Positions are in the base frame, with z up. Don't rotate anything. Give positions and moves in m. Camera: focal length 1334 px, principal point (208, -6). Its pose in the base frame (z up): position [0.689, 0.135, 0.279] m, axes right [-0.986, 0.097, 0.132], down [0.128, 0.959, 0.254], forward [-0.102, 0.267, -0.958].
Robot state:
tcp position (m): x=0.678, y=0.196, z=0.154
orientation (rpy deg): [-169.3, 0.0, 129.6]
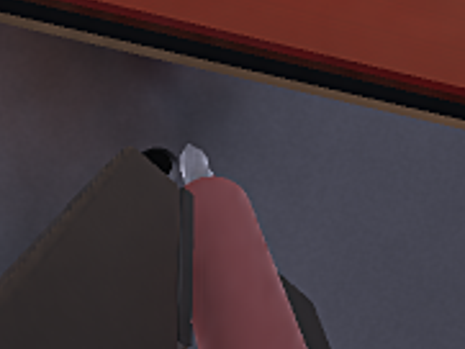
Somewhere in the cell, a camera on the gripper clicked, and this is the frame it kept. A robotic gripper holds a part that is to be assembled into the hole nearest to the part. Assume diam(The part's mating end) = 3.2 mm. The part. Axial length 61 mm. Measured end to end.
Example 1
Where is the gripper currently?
x=0.678, y=0.196, z=0.154
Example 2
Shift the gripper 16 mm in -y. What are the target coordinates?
x=0.678, y=0.180, z=0.154
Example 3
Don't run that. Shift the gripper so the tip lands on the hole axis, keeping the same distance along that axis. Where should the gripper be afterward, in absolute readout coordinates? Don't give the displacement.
x=0.682, y=0.199, z=0.154
